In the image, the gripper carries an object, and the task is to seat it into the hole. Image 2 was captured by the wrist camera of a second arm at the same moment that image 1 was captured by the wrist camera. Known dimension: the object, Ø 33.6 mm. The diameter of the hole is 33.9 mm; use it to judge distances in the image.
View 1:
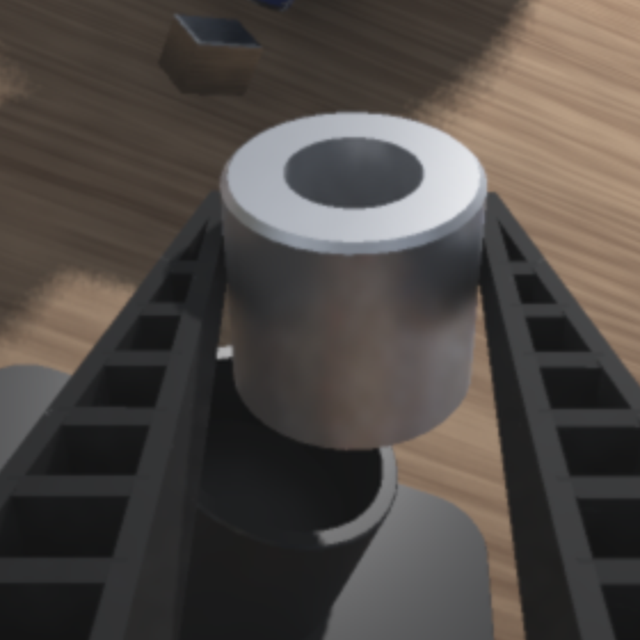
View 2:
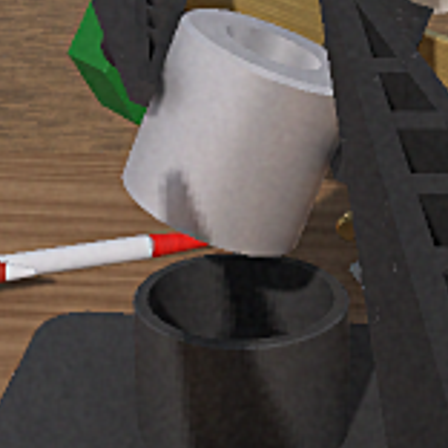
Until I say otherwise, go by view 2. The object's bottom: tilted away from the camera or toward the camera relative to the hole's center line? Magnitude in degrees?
away, 1 degree
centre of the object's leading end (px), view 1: (352, 363)
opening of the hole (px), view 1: (277, 437)
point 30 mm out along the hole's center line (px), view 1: (353, 285)
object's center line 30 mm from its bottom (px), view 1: (353, 181)
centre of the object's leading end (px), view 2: (210, 205)
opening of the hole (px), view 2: (240, 295)
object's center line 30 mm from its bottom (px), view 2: (270, 54)
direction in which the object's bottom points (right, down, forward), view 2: [-0.34, 0.91, 0.23]
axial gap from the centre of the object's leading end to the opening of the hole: 17.3 mm
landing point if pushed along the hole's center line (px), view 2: (212, 295)
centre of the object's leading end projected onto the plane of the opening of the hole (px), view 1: (309, 445)

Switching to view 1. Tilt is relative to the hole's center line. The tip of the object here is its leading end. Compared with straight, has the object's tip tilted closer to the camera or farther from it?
Farther from the camera.

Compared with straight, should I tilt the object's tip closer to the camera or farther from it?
Closer to the camera.

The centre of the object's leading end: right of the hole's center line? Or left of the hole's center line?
right

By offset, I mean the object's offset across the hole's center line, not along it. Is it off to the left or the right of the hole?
right
